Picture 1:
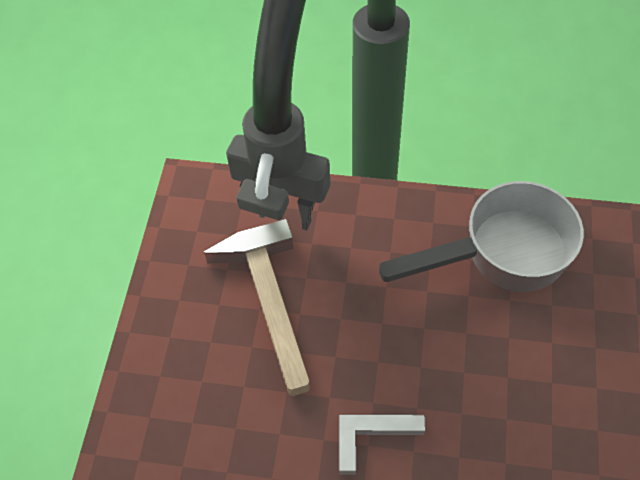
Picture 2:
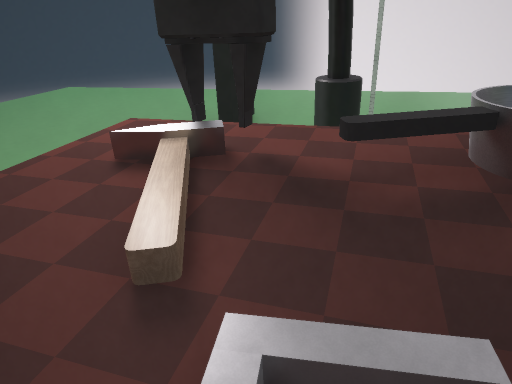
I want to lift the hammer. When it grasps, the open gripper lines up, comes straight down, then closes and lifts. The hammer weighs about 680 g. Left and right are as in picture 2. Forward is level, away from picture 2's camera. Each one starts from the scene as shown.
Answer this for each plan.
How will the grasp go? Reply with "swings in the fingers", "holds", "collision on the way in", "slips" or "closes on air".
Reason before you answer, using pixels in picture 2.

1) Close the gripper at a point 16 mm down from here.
Open fingertips: (203, 134) and (243, 139)
Their height above the table: 9 mm
Way in: clear.
The fingers overlap it by 20 mm from their tips.
They meet a corner or a slope.
That's too steep for friction to hold.
Answer: slips

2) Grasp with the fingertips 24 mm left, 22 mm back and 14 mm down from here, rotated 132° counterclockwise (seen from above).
Open fingertips: (197, 134) and (201, 149)
Their height above the table: 12 mm
Way in: clear.
The fingers overlap it by 18 mm from their tips.
Width at the pads: 30 mm
Once gripped, the pads press on it about 5° from head-on.
Weight: about 680 g
Center of mass: (178, 143), 23 mm horizontally from the middle of where it's gripped
The pads can hold that.
Answer: holds
